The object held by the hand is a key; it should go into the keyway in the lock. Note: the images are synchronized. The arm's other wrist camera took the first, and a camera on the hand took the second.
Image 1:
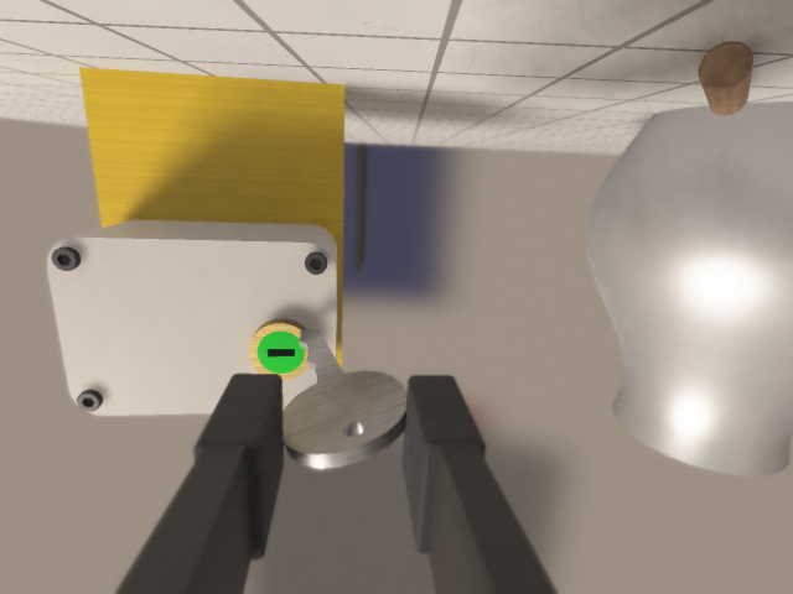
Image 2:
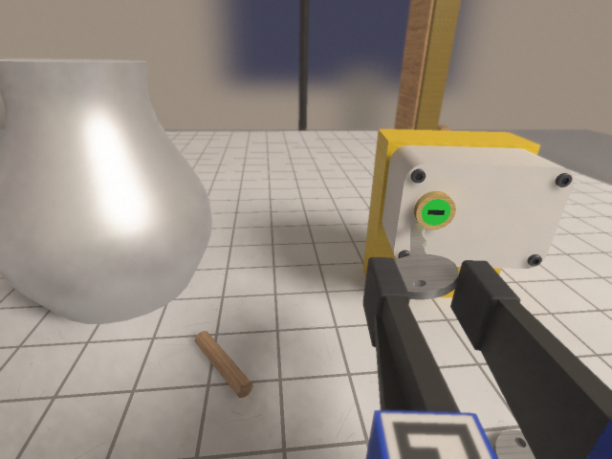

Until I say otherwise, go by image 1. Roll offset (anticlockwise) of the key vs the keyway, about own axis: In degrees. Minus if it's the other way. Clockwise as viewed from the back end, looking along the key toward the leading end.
14
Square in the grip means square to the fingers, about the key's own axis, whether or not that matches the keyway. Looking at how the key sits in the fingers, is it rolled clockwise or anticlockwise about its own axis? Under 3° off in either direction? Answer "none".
Anticlockwise
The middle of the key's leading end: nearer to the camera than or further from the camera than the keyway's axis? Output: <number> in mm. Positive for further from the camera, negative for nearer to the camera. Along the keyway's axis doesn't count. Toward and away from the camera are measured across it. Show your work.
Image 1: leading end at (305, 332), keyway at (281, 352)
Image 2: leading end at (418, 224), keyway at (436, 212)
Let g be the gap along the axis, d the offset away from image 1's camera, and s the offset to the right in image 1
s ≈ 5.0 mm
In image 1 it looks -6.9 mm out along the axis: 0.42 g + 0.91 d - 0.04 s = -6.9
In image 2 it looks 0.3 mm out along the axis: 0.49 g - 0.48 d - 0.72 s = 0.3
Solving: g = 0.5 mm, d = -7.6 mm
Final answer: -7.6
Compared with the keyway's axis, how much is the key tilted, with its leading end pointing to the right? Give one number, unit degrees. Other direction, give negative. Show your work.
Leading end at (305, 332)
50 mm back along its center line: (354, 433)
If it were straight, that would be at (283, 438)
The difference has a component of 68.1 px to the right
At about 5.73 px/mm, that's 68.1 / 5.73 = 11.9 mm
Its back end leans asin(11.9 / 50) = 14° that way, so its leading end points to the left
Final answer: -14
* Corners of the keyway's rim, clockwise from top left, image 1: (267, 348), (294, 348), (294, 356), (267, 356)
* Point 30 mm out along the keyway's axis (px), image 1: (263, 409)
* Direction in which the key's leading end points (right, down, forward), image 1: [-0.35, -0.29, 0.89]
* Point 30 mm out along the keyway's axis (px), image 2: (460, 244)
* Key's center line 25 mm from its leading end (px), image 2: (419, 250)
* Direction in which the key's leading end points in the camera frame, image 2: [0.27, -0.42, 0.87]
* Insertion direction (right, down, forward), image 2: [0.03, -0.44, 0.90]
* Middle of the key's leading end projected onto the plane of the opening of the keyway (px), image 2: (418, 224)
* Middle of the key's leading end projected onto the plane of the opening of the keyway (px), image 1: (305, 331)
